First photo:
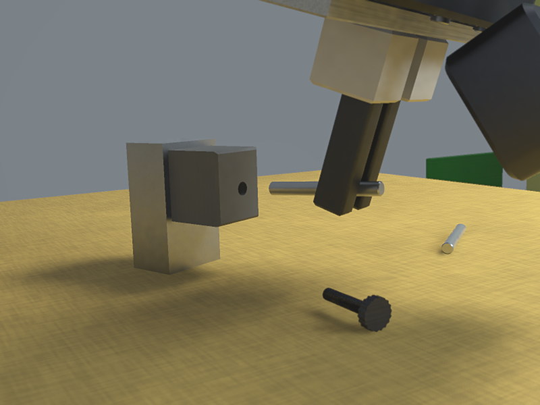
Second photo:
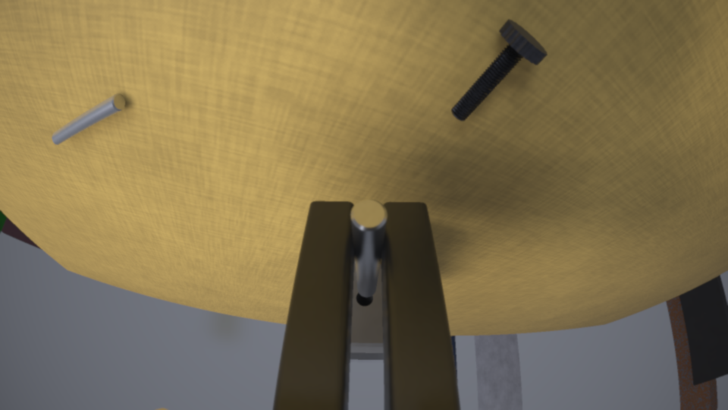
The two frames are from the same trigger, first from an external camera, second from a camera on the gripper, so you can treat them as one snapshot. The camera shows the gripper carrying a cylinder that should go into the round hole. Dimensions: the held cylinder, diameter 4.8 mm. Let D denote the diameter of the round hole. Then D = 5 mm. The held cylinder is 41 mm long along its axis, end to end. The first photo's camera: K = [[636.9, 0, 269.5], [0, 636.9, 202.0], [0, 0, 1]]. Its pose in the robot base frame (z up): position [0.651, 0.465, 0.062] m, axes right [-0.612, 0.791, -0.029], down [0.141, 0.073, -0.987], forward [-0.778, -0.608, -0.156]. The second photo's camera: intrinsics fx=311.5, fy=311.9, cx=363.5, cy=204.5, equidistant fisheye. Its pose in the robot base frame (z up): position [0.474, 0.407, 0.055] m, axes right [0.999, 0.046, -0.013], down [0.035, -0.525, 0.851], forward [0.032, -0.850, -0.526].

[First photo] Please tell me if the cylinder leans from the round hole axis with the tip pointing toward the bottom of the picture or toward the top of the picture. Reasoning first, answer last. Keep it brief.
Tip at (272, 188)
30 mm back along its center line: (348, 188)
If it were straight, that would be at (347, 193)
The difference has a component of 5.5 px toward the top of the picture
At about 3.14 px/mm, that's 5.5 / 3.14 = 1.8 mm
Its rear end leans asin(1.8 / 30) = 3° that way, so its tip points toward the bottom of the picture
=> down
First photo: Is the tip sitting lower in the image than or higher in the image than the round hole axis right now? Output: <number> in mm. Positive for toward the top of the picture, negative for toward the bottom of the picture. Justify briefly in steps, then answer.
Tip at (272, 188), round hole at (242, 188)
Gap along the axis ≈ 13.4 mm
Pushed straight in, it lands at (242, 186)
Its miss has a component of 2.4 px toward the top of the picture
Scale that way ≈ 2.79 px/mm
Offset = 2.4 / 2.79 = 0.9 mm
=> 0.9
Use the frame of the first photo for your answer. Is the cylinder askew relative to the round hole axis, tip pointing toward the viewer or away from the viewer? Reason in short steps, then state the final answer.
Tip at (272, 188)
30 mm back along its center line: (348, 188)
If it were straight, that would be at (347, 193)
The difference has a component of 1.5 px away from the viewer
At about 1.59 px/mm, that's 1.5 / 1.59 = 0.9 mm
Its rear end leans asin(0.9 / 30) = 2° that way, so its tip points toward the viewer
=> toward
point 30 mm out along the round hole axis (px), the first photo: (312, 194)
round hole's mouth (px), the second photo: (364, 298)
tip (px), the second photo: (366, 288)
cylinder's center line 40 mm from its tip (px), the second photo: (368, 218)
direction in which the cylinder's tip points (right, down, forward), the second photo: [0.00, 0.48, 0.88]
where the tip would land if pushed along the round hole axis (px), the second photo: (364, 301)
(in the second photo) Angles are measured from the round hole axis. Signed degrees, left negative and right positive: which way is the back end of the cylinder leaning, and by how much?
-2°
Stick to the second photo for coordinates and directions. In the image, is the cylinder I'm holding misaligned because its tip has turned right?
Yes
